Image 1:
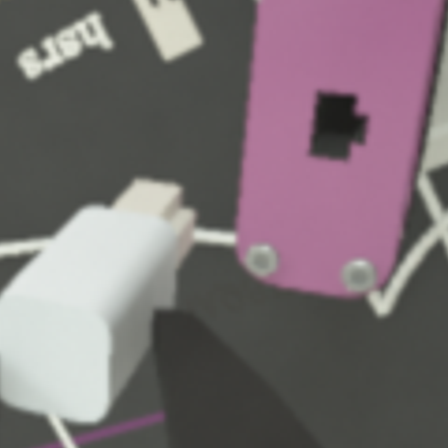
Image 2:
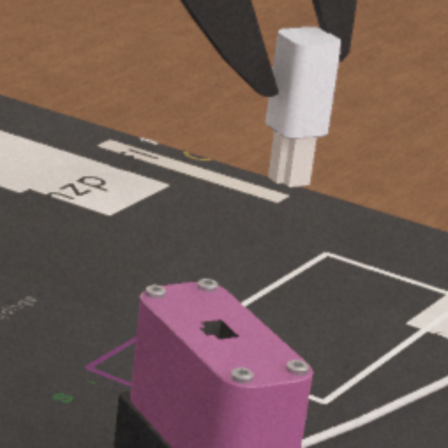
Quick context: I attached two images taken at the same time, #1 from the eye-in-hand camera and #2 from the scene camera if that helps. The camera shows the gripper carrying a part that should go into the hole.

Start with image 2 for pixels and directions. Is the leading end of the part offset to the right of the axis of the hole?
yes

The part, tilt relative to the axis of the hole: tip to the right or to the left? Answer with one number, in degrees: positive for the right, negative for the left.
0

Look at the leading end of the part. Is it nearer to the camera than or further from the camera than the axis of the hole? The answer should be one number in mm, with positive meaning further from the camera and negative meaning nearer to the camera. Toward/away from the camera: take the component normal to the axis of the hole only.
11.9

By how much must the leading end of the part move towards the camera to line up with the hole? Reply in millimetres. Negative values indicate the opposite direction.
11.9
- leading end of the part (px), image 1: (157, 220)
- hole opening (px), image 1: (332, 126)
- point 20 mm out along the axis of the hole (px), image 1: (314, 163)
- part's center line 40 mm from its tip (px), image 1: (55, 351)
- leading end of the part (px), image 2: (289, 179)
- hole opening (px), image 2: (220, 329)
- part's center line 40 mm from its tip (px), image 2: (308, 43)
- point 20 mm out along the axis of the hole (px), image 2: (227, 267)
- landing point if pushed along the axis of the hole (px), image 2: (269, 317)
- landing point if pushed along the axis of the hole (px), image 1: (227, 130)

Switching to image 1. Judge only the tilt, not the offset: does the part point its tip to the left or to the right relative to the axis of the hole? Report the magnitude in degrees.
0 deg
